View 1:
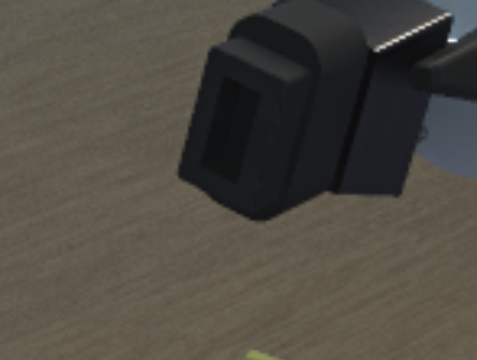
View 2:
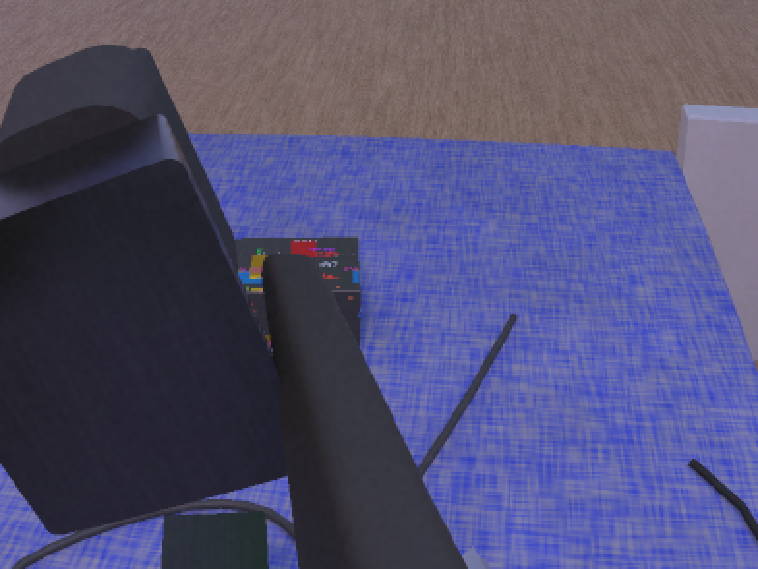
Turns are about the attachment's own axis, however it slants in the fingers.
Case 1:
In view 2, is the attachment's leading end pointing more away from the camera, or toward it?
Away

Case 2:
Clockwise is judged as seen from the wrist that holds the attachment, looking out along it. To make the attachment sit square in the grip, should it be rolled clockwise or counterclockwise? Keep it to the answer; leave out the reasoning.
Clockwise

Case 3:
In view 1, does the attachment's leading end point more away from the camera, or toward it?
Toward
